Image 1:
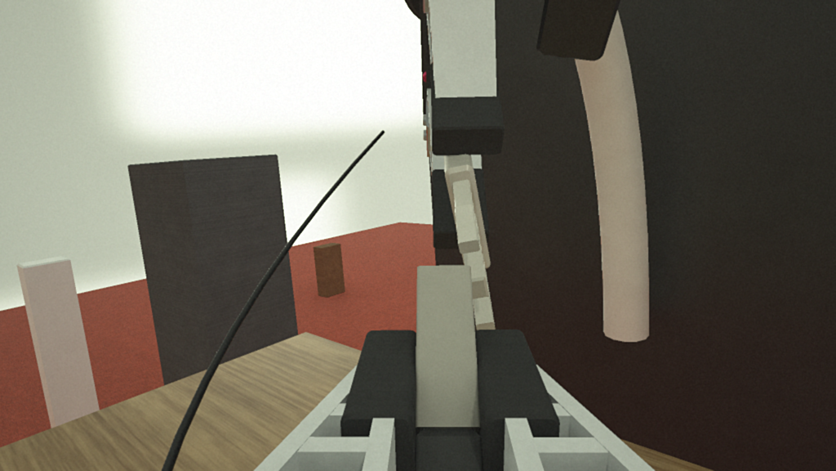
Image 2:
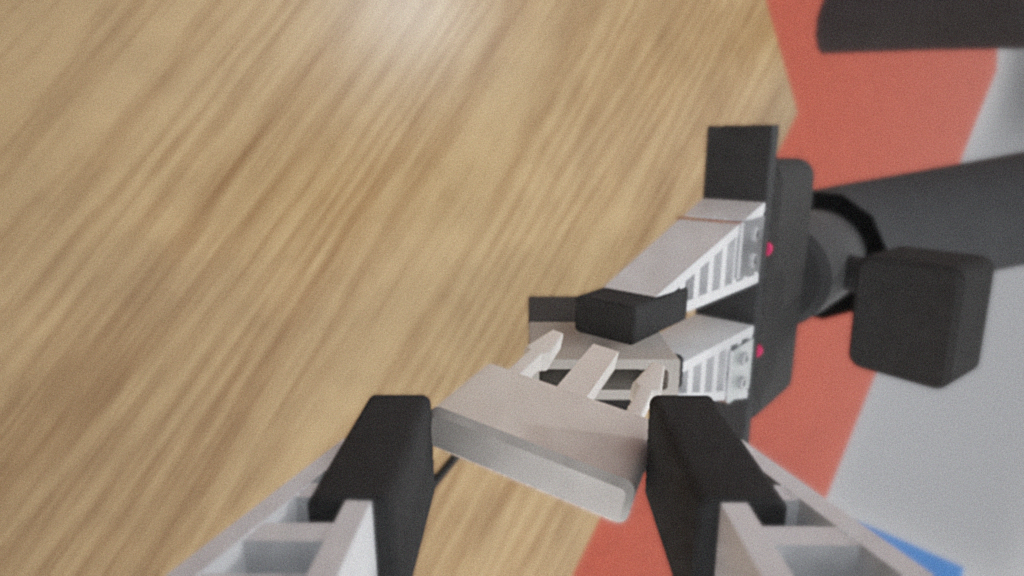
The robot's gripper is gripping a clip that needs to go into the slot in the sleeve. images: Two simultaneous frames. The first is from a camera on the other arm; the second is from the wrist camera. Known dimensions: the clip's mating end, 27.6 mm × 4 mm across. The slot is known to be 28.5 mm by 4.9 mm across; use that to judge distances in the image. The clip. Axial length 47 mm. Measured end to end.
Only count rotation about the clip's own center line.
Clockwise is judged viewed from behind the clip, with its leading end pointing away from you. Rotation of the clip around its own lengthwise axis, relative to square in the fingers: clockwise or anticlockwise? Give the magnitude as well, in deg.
11.1° clockwise
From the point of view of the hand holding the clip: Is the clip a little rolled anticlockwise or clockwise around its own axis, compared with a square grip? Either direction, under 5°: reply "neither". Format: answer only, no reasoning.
clockwise
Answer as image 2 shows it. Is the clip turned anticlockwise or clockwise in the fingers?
clockwise
